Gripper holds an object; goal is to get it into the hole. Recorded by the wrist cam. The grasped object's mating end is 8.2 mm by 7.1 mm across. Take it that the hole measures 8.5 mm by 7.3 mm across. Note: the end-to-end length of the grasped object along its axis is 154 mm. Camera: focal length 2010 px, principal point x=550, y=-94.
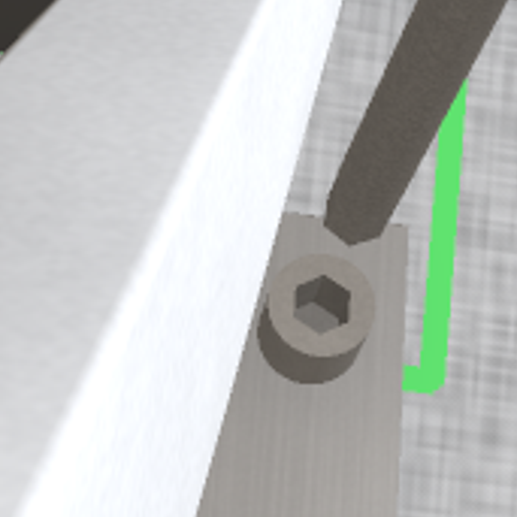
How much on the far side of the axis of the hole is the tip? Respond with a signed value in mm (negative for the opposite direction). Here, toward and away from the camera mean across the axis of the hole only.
0.5
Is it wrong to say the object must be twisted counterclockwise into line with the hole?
No
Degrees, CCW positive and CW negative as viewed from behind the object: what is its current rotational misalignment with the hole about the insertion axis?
-5°
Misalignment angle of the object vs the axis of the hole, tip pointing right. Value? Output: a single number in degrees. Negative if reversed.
-2
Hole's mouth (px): x=322, y=304
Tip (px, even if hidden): x=353, y=217
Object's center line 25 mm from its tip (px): x=398, y=127
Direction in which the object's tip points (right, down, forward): [-0.28, 0.53, 0.80]
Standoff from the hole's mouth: 26.9 mm
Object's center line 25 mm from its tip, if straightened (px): x=390, y=126
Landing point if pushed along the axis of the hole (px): x=319, y=299
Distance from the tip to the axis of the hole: 0.8 mm
